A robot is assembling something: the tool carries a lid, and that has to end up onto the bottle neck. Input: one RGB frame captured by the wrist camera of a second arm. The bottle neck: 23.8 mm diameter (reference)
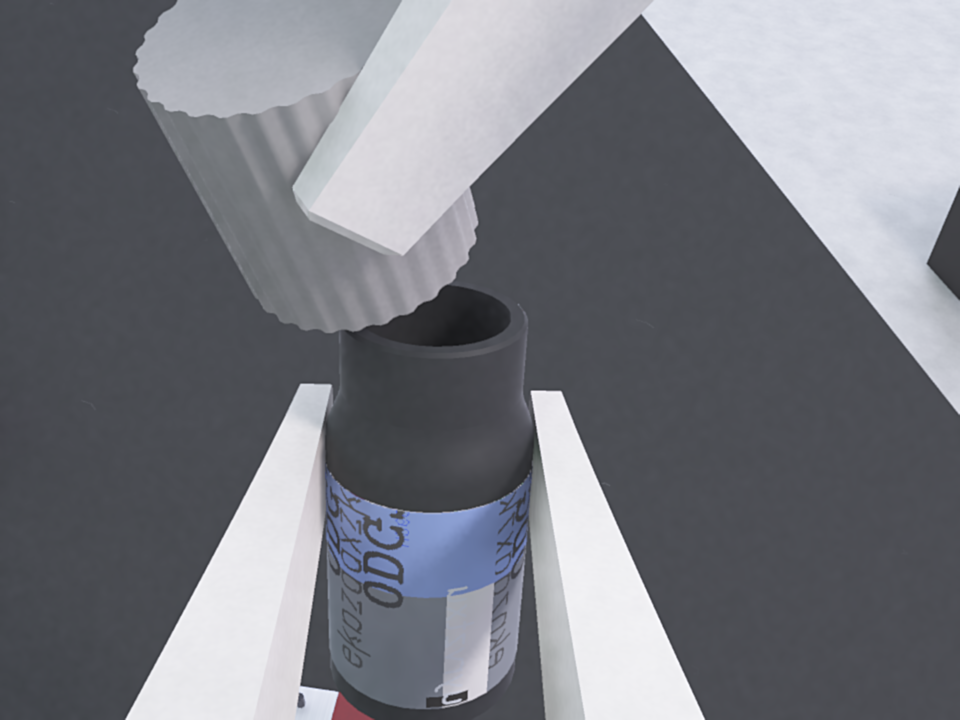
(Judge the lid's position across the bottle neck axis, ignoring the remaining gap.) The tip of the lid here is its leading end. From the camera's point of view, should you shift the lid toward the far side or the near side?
The near side
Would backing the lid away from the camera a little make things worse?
Yes
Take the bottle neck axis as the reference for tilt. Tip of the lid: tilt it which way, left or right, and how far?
16° to the left
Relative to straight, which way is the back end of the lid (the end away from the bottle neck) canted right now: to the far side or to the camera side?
Camera side
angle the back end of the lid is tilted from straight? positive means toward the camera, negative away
+24°
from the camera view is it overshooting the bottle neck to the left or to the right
to the left
